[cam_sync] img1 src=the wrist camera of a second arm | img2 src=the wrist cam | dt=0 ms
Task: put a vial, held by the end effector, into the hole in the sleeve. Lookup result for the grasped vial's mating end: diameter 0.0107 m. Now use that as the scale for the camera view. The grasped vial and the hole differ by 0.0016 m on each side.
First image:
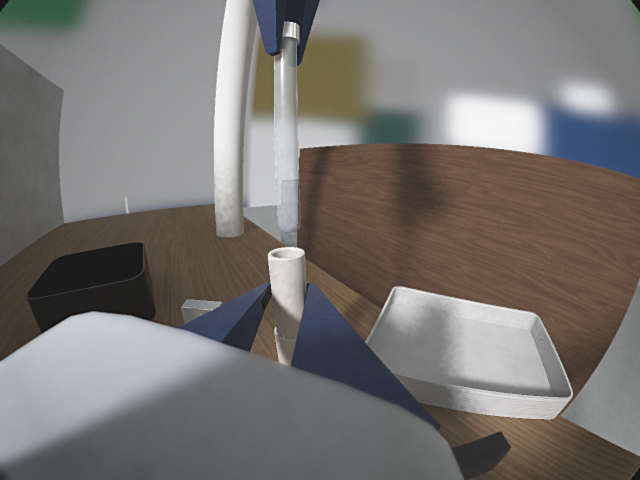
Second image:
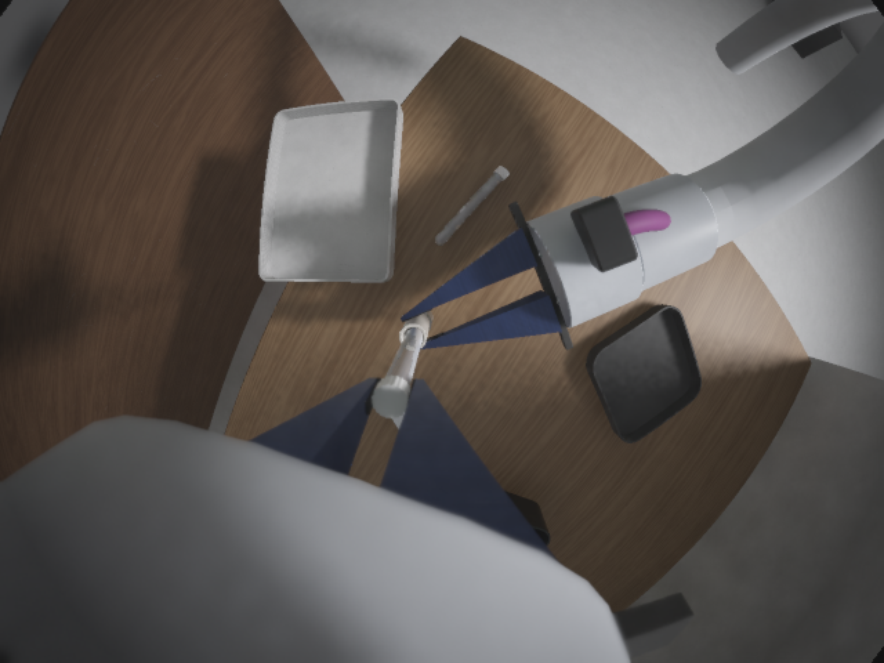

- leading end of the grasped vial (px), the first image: (290, 233)
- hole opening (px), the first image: (286, 252)
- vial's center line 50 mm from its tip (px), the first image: (286, 126)
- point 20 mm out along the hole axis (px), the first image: (283, 213)
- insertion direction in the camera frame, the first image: [0.02, 0.96, 0.28]
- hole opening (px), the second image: (412, 337)
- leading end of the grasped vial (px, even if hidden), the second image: (415, 334)
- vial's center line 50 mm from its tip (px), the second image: (406, 357)
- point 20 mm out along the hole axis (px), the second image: (409, 345)
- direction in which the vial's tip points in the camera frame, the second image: [0.01, -0.22, 0.97]
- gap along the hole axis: 11.2 mm
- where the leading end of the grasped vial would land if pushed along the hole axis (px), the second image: (416, 330)
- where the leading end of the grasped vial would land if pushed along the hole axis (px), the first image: (291, 255)
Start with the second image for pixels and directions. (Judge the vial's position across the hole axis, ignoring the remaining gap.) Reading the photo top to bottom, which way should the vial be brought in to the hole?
Toward the bottom
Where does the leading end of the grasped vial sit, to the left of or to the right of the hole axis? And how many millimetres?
right, 2.7 mm
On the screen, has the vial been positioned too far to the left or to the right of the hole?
It has been positioned too far to the right.
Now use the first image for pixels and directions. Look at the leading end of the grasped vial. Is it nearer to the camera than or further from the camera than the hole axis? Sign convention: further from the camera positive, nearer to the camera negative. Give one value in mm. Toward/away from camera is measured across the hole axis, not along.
-4.8
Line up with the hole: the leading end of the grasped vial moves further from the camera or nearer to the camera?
further
